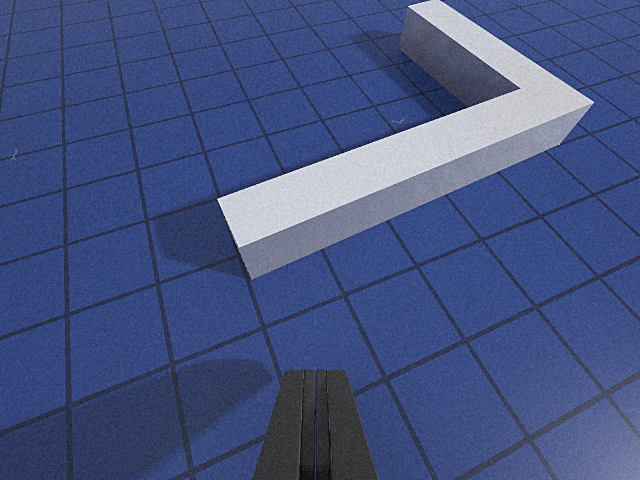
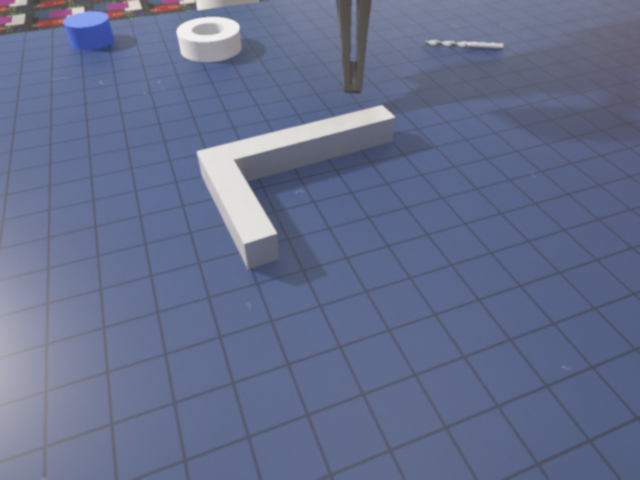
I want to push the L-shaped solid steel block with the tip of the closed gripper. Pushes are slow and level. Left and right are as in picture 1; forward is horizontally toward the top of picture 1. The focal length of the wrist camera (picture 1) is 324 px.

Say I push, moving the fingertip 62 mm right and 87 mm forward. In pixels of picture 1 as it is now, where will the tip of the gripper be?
(484, 127)

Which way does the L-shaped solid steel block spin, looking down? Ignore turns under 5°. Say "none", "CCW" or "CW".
none

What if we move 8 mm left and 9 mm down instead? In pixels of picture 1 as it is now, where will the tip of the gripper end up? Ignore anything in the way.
(284, 383)
